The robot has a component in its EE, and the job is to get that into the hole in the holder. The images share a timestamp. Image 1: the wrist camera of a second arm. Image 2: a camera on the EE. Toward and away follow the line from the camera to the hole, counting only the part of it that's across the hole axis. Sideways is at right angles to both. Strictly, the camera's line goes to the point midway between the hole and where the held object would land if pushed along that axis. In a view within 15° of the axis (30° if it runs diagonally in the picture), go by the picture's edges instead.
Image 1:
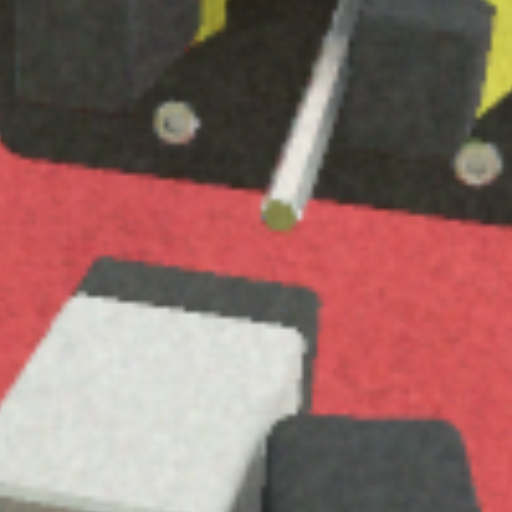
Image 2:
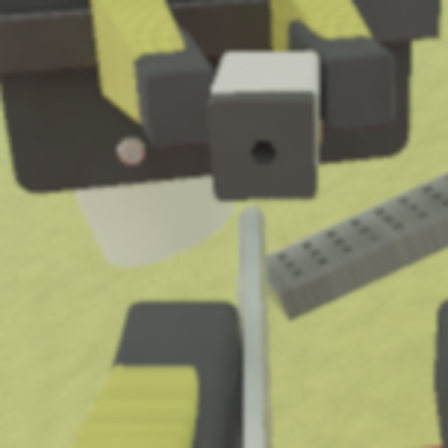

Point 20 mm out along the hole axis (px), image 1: x=269, y=233
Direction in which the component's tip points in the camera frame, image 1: [-0.21, 0.58, -0.78]
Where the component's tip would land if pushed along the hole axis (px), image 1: x=202, y=372
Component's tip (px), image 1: x=280, y=216
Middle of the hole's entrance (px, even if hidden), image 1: x=199, y=372
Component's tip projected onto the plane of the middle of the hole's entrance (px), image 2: x=262, y=152
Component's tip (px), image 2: x=251, y=216
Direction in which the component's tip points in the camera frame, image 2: [-0.05, -0.55, 0.83]
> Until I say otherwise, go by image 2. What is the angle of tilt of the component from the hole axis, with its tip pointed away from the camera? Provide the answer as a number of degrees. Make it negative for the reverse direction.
-0.6
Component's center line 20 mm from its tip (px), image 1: x=317, y=112
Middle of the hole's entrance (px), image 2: x=263, y=152
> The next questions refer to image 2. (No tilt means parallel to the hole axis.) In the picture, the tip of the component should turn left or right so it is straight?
right
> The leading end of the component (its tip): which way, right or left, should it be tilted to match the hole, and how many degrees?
Right, 3.8°
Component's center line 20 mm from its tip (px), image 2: x=252, y=293
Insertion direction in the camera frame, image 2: [0.01, -0.54, 0.84]
